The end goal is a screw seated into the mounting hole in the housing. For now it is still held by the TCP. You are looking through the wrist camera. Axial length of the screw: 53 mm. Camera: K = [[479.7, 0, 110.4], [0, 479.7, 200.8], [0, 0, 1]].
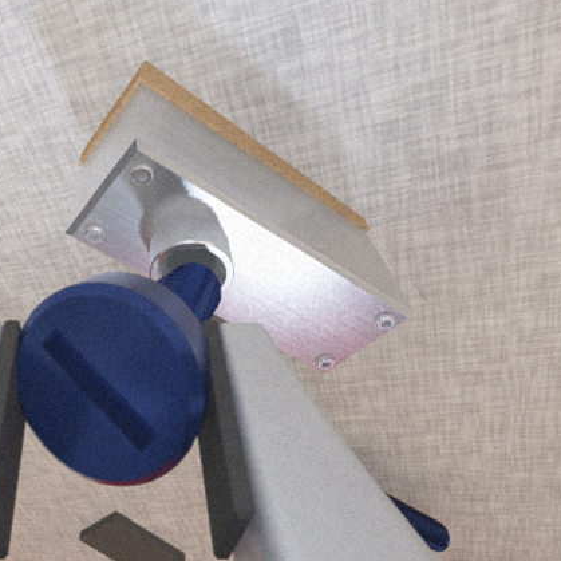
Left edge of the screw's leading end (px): (168, 290)
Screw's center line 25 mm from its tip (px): (163, 320)
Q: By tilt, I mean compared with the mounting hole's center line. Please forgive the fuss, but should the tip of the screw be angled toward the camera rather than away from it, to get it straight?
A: Yes
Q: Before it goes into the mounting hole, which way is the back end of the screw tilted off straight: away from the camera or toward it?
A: The back end is tilted 32° toward the camera.
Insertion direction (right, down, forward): [0.08, -0.54, 0.84]
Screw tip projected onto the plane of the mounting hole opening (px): (193, 274)
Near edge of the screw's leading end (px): (195, 262)
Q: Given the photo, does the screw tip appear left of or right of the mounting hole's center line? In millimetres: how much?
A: 0.3 mm right
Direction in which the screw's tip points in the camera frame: [0.36, -0.03, 0.93]
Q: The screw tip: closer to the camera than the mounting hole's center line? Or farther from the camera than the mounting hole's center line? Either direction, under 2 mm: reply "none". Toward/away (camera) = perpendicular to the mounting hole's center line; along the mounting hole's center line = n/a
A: none
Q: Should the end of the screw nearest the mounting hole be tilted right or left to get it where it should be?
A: left
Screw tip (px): (194, 289)
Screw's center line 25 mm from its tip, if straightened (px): (204, 393)
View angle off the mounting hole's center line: 42 degrees
